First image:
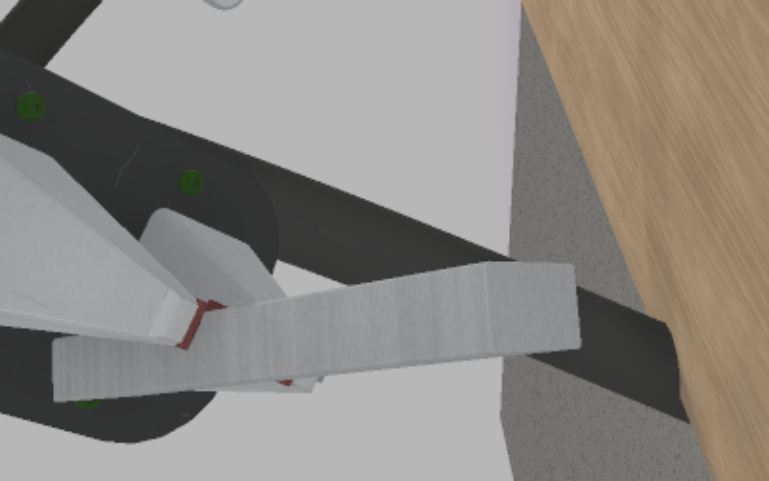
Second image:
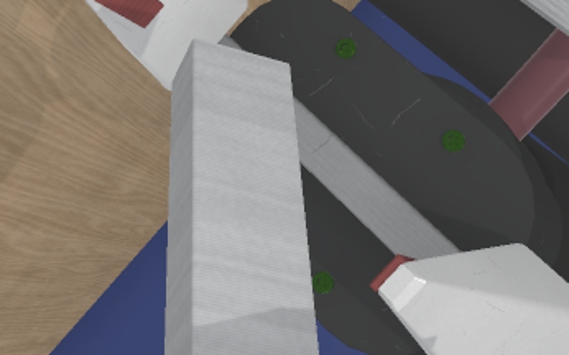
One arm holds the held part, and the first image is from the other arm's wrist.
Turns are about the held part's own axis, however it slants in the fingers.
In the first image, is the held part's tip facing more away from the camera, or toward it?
toward
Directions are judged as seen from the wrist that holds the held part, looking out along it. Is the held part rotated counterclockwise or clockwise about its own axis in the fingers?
clockwise
